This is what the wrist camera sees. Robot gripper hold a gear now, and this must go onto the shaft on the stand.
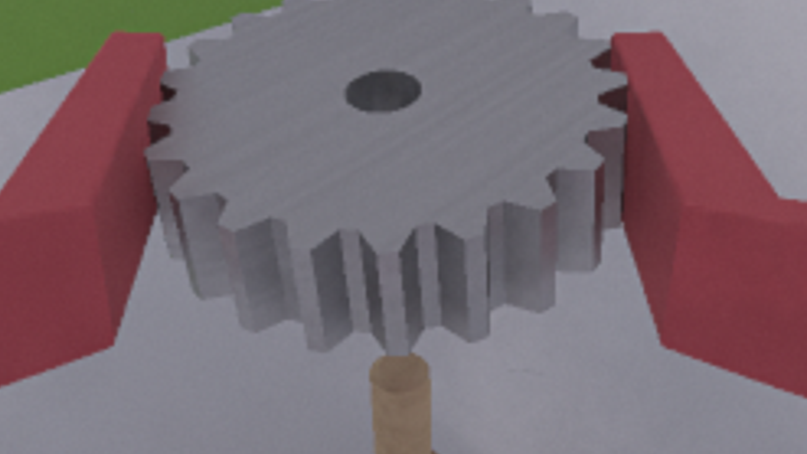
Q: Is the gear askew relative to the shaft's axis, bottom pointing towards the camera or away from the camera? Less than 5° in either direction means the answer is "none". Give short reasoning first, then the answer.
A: Bottom at (392, 189)
10 mm back along its center line: (382, 81)
If it were straight, that would be at (387, 78)
The difference has a component of 2.9 px towards the camera
At about 6.89 px/mm, that's 2.9 / 6.89 = 0.4 mm
Its back end leans asin(0.4 / 10) = 2° that way, so its bottom points away from the camera
Answer: none

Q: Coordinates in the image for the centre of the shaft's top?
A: (399, 365)

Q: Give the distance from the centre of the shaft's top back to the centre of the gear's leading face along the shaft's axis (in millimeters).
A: 20.0

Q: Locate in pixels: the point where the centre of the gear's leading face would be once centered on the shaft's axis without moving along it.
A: (391, 184)

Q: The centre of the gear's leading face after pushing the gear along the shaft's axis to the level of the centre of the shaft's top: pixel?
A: (400, 369)
